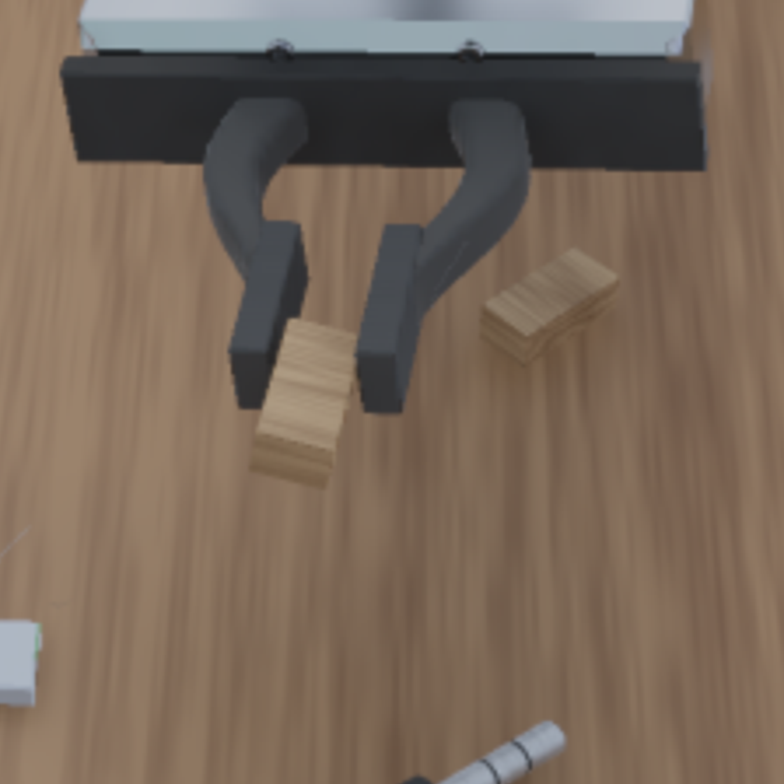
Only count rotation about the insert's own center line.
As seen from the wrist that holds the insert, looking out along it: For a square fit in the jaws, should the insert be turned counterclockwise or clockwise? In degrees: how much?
clockwise, 15°
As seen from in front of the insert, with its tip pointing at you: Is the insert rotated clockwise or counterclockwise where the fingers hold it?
clockwise
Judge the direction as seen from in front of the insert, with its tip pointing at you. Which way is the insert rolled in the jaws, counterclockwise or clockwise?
clockwise
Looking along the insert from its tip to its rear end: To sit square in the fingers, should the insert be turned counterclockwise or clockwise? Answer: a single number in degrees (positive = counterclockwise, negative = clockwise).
15
